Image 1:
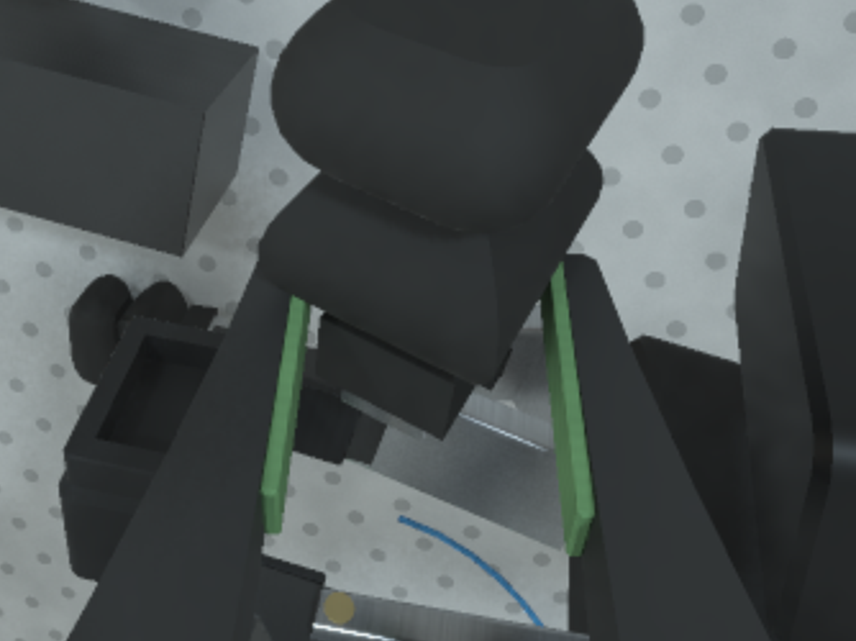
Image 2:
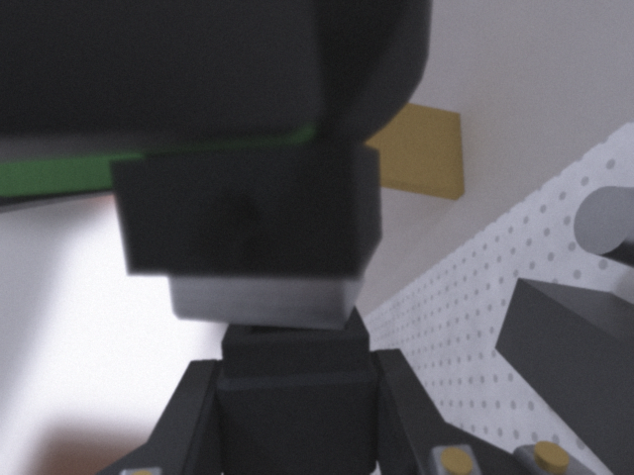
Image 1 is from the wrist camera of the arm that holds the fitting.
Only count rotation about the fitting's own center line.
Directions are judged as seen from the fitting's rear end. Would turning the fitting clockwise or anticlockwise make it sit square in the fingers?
Anticlockwise
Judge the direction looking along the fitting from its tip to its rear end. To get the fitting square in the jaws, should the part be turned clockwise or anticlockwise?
Clockwise
